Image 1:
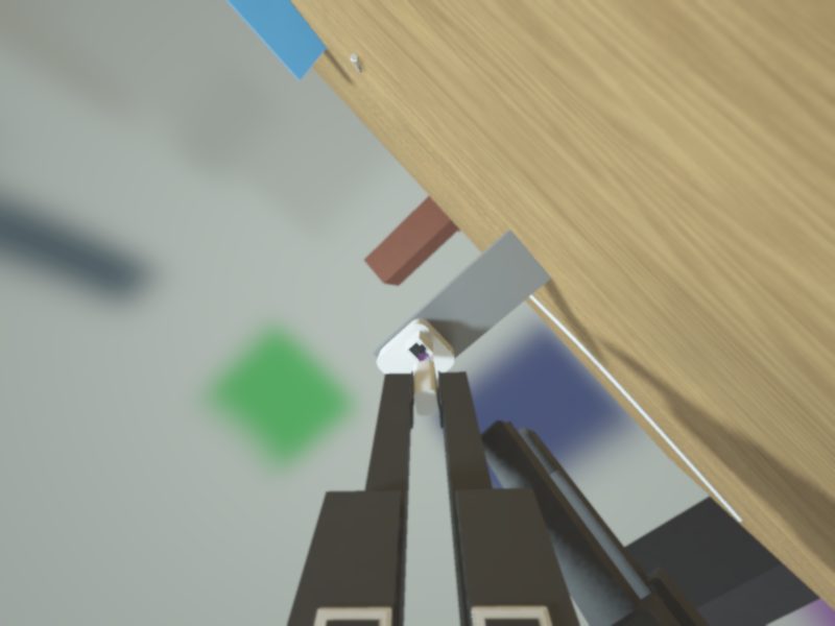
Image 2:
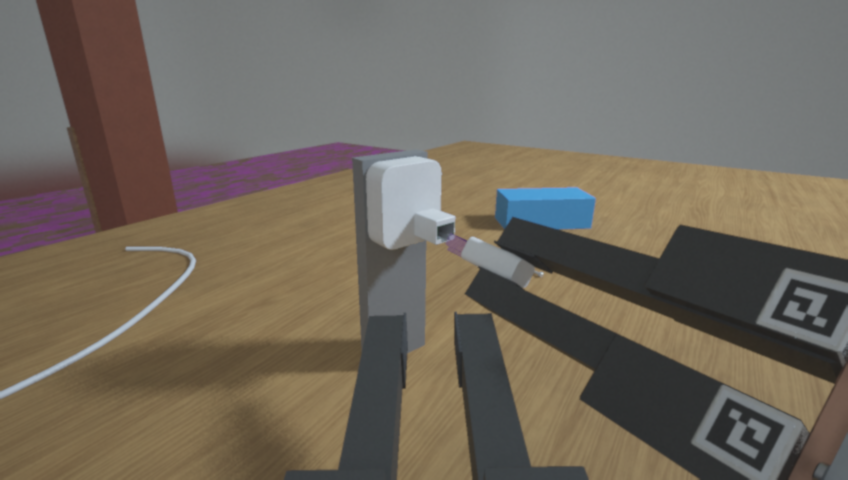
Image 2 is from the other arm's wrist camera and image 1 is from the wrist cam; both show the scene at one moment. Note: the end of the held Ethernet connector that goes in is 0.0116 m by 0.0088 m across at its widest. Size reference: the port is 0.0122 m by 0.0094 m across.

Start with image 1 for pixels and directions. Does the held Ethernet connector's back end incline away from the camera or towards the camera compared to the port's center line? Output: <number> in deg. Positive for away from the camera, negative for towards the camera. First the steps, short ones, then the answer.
If it were straight, the held Ethernet connector would be seen about 23° from end-on
It's seen about 25° from end-on
Its back end leans 25 - 23 = 2° away from the camera, so its tip points towards the camera
=> 2

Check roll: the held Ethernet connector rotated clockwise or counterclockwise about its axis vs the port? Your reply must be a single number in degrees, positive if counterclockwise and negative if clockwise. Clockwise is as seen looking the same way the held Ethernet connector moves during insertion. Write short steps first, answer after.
Across its tip, its midline runs from (418, 362) to (432, 360)
Matched to the port, that would run from (420, 365) to (430, 356)
So it's rolled about 34° clockwise
=> -34
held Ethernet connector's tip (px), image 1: (425, 361)
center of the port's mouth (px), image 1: (418, 352)
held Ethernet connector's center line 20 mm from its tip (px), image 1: (425, 376)
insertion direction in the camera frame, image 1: [0.04, -0.25, 0.97]
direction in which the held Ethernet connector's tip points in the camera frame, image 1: [0.01, -0.29, 0.96]
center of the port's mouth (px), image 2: (445, 230)
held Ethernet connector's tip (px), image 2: (454, 242)
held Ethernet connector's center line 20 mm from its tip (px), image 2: (480, 254)
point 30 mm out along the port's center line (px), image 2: (485, 246)
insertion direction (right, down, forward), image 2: [-0.63, -0.28, 0.72]
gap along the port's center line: 11.4 mm
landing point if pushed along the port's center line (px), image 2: (439, 236)
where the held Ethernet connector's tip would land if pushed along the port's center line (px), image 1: (425, 354)

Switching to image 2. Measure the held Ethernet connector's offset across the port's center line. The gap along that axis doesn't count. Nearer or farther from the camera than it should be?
nearer

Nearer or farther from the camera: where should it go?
farther

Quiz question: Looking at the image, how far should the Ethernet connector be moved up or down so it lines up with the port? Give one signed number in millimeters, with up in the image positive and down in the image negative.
+4.1 mm

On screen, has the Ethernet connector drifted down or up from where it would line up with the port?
Down
